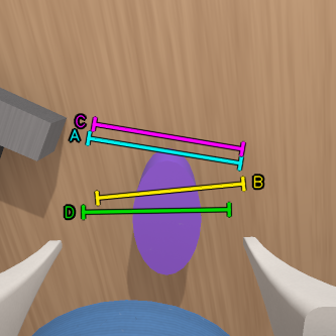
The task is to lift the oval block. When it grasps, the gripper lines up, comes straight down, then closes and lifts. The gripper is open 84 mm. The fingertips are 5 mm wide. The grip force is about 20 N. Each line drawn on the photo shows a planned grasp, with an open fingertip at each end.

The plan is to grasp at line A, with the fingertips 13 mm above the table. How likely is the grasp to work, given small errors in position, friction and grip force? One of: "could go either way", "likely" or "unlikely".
unlikely
